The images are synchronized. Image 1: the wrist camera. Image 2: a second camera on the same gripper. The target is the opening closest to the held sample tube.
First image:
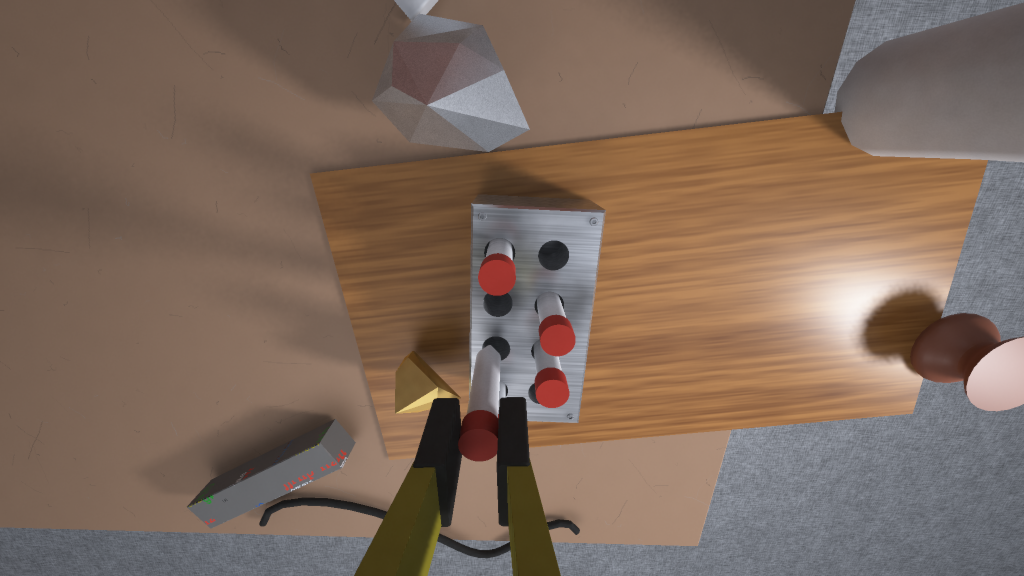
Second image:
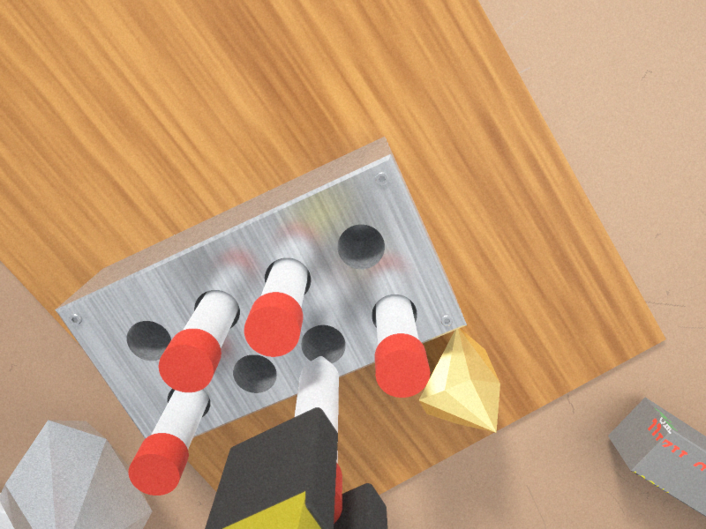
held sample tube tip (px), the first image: (489, 347)
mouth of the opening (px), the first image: (496, 349)
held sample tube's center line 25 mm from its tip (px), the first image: (486, 374)
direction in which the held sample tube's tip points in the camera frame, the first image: [0.00, -0.36, 0.93]
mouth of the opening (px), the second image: (323, 345)
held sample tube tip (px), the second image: (320, 360)
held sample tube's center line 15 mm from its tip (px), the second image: (319, 383)
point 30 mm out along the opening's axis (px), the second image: (318, 392)
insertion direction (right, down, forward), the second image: [0.00, -0.34, 0.94]
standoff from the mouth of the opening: 3.2 mm
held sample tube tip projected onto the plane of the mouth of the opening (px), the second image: (321, 355)
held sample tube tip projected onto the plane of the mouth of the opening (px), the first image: (490, 344)
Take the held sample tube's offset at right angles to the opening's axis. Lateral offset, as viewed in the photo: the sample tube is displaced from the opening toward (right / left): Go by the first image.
Left
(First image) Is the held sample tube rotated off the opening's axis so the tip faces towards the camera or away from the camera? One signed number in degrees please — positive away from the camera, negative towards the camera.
-1
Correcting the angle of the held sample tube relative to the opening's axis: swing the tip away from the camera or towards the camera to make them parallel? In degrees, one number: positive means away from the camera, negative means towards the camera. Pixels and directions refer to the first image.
1
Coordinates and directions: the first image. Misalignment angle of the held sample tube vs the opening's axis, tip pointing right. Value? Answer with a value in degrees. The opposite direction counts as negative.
0
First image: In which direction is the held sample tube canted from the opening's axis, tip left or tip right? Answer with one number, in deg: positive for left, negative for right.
0
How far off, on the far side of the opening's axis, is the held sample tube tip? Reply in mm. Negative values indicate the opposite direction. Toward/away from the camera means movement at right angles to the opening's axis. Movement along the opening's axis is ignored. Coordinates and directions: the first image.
-2.3
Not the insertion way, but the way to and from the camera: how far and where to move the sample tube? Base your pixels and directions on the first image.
2.3 mm farther from the camera
